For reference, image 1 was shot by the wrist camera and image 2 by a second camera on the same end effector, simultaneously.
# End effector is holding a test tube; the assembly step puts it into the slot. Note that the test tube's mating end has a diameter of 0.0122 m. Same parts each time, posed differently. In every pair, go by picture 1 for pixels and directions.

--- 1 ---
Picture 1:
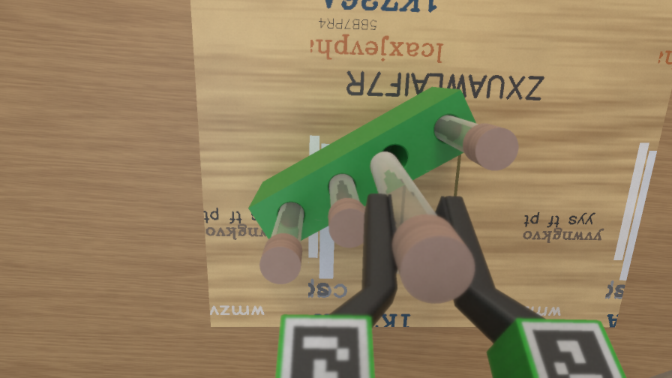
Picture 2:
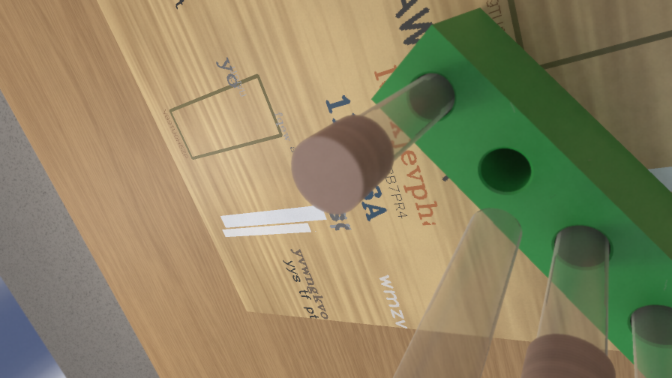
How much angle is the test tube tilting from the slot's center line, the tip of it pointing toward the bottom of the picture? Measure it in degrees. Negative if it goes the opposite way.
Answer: 0
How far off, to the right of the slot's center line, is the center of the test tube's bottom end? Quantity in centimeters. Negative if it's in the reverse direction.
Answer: -0.75
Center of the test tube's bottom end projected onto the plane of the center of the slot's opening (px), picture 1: (378, 157)

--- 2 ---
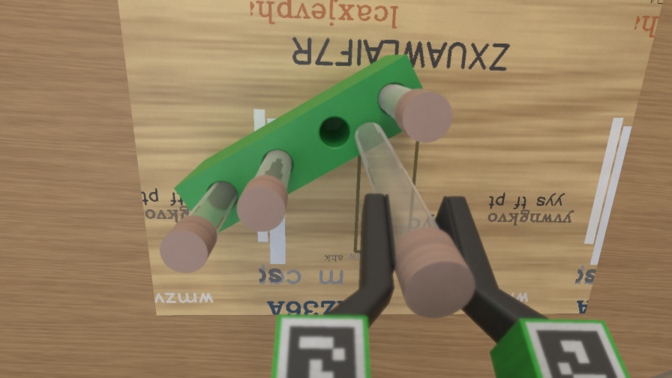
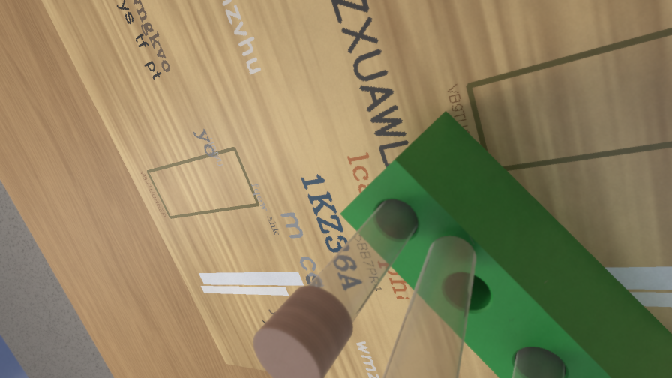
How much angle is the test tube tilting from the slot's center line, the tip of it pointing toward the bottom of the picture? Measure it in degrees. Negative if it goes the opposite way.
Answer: -8
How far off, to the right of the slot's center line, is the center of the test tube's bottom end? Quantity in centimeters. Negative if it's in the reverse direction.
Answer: 1.42
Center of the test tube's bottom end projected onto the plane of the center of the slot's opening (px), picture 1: (368, 134)

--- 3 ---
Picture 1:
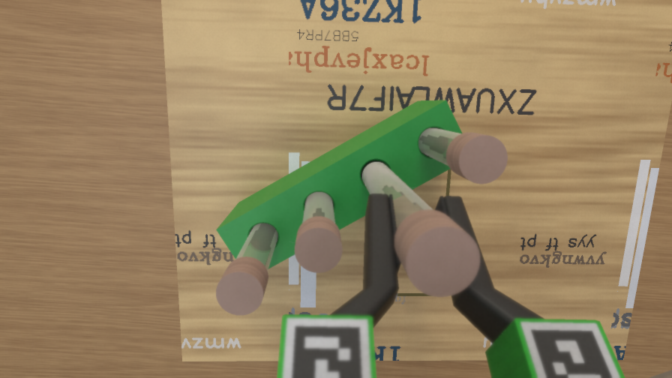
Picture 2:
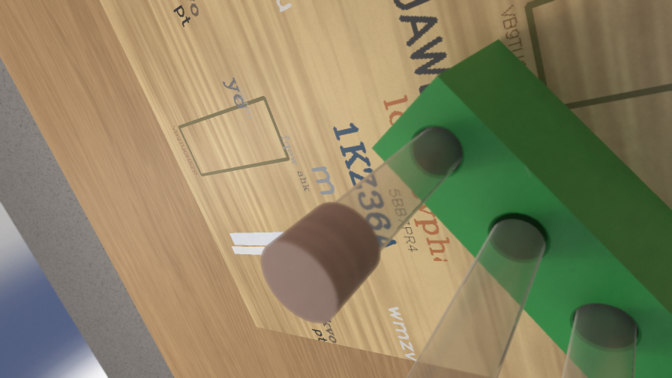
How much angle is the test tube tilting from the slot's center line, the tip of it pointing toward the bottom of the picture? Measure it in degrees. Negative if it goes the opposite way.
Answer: 0
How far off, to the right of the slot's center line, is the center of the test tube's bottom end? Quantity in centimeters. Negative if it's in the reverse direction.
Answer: 0.00
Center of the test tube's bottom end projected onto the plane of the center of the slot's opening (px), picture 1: (375, 175)

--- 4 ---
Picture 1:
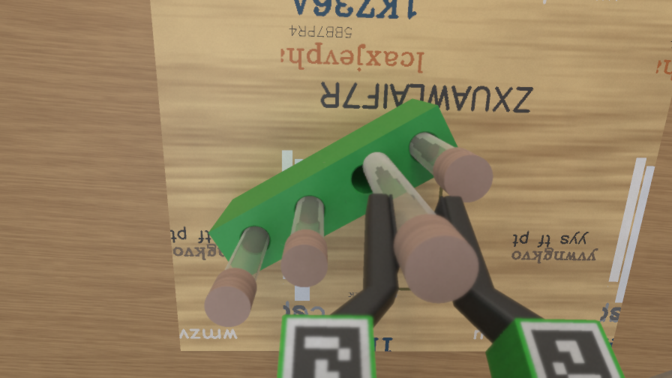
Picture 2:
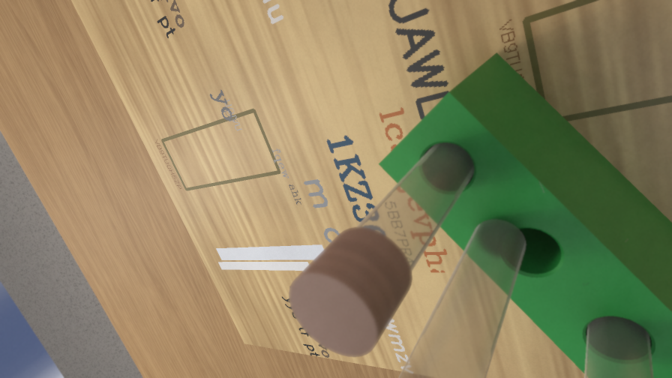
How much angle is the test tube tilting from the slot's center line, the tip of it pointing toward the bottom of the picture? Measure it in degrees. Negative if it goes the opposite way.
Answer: 0
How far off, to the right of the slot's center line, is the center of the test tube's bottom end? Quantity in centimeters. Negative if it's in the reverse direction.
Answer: 0.43
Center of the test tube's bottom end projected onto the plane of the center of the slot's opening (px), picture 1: (376, 165)

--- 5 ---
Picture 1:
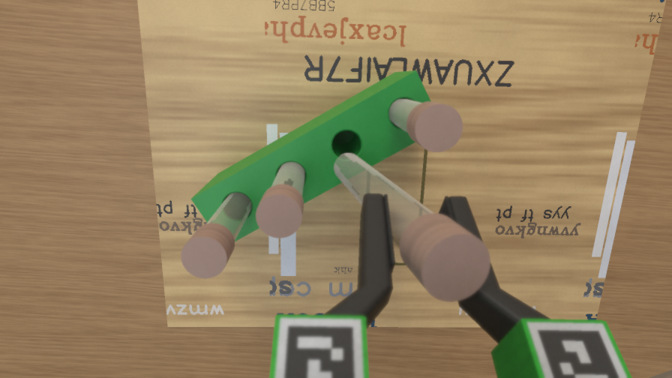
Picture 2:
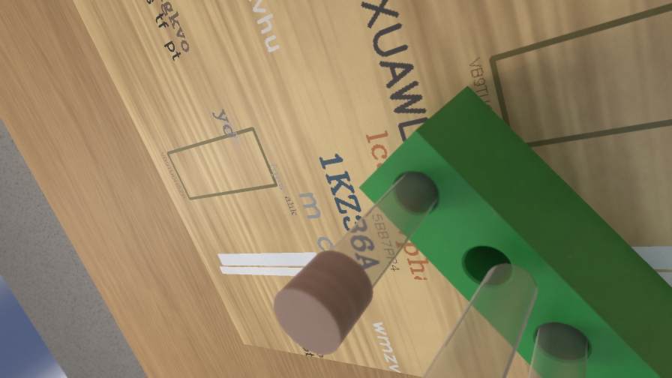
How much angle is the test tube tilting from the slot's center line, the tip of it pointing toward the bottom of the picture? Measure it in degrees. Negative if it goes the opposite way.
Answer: 0
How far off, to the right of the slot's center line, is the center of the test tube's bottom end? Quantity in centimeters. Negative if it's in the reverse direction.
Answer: -0.01
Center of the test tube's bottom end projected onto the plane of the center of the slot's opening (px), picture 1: (346, 162)

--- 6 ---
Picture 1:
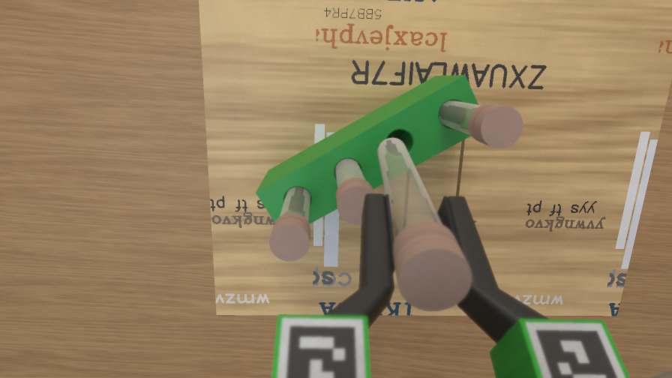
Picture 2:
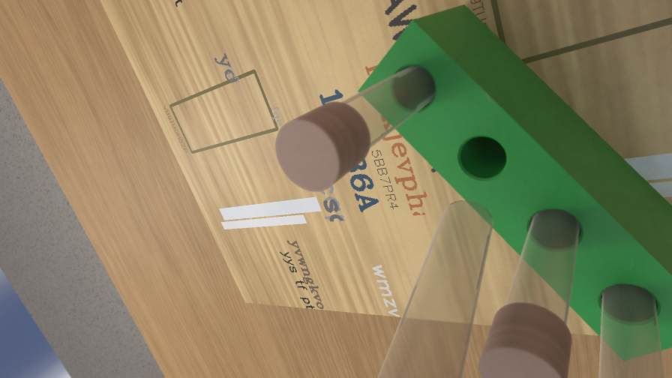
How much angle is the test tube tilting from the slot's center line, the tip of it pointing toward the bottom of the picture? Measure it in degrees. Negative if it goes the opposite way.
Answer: -5
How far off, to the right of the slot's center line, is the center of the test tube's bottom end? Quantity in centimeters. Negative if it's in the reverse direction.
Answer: -0.76
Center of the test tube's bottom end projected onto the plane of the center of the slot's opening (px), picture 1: (383, 143)
